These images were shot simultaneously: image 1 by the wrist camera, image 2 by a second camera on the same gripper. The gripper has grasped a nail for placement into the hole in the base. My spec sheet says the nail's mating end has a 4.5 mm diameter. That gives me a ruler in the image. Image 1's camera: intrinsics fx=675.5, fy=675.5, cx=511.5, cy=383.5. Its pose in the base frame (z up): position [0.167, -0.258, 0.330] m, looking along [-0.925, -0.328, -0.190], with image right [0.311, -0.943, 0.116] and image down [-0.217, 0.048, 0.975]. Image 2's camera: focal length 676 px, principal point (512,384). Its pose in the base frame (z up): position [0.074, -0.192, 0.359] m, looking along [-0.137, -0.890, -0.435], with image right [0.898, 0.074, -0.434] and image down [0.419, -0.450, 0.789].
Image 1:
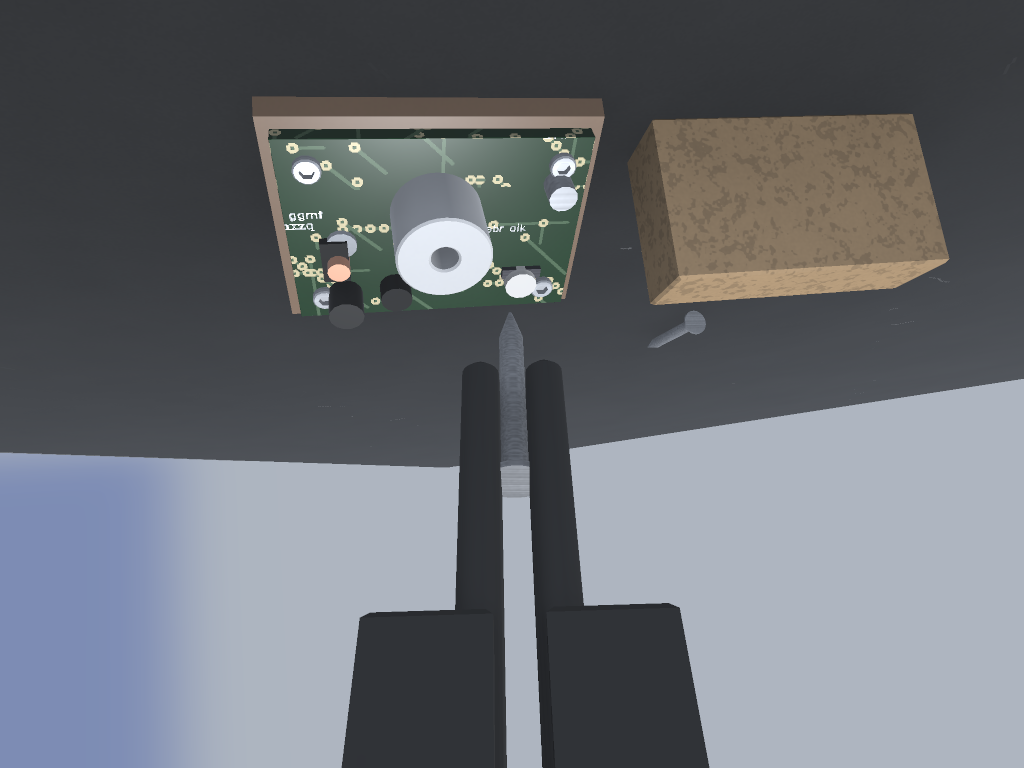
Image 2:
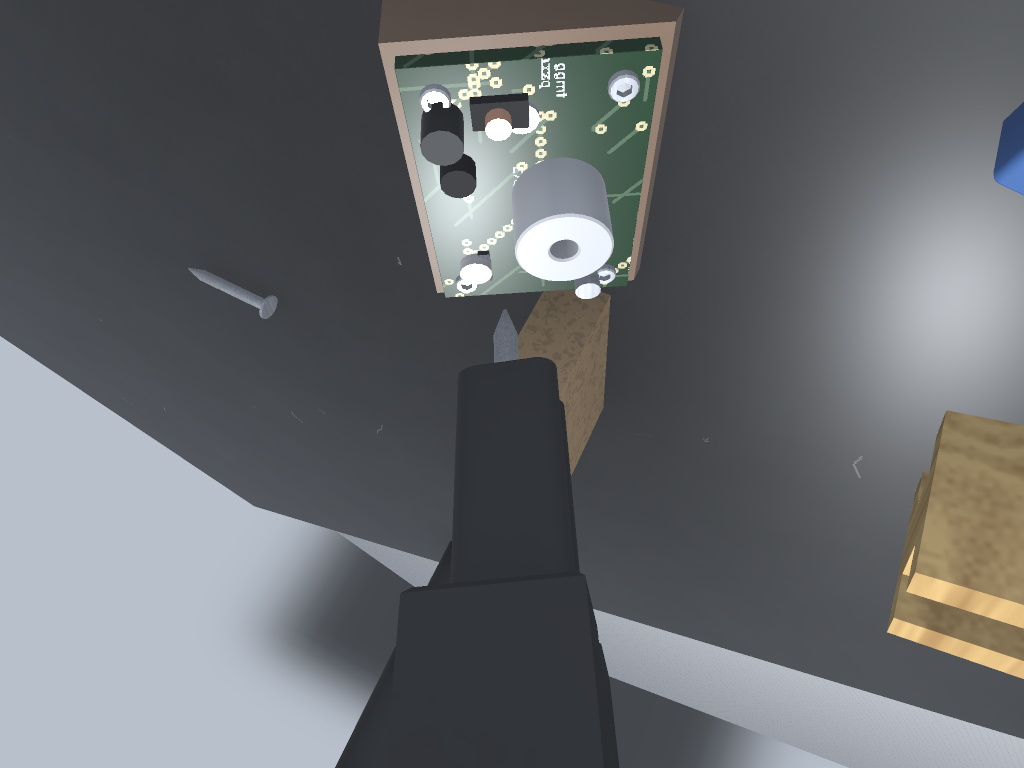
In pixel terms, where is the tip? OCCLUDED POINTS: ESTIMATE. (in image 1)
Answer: (510,313)

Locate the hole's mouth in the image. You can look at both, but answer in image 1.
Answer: (445,259)

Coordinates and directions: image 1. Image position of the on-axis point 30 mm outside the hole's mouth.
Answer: (469,387)

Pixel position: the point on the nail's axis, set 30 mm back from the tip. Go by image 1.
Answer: (514,441)

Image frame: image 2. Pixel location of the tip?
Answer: (505,310)

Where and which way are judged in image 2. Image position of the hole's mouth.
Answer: (564,251)

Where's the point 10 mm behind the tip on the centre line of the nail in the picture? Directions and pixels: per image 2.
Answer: (505,348)

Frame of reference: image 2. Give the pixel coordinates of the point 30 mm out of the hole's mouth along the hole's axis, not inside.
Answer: (580,398)

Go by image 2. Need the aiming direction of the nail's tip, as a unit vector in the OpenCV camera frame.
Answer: [-0.02, -0.77, 0.64]

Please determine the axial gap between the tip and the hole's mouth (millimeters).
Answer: 2.9 mm

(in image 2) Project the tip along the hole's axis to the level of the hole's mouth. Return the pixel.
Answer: (504,298)

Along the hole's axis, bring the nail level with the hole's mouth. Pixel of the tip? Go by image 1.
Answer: (507,303)

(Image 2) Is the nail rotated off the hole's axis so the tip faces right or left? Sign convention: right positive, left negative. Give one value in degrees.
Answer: 0

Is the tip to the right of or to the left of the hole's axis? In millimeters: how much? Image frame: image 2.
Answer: left, 11.8 mm

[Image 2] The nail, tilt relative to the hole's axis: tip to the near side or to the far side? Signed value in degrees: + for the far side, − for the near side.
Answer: 9

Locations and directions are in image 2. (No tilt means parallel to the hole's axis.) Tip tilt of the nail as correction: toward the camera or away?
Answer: As correction, the tip should be tilted 9° toward the camera.

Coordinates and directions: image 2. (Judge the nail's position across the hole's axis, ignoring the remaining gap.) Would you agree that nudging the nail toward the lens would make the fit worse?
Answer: No

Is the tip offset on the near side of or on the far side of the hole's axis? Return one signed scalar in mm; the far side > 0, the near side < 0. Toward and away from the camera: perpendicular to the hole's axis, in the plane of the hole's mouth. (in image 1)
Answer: 14.1
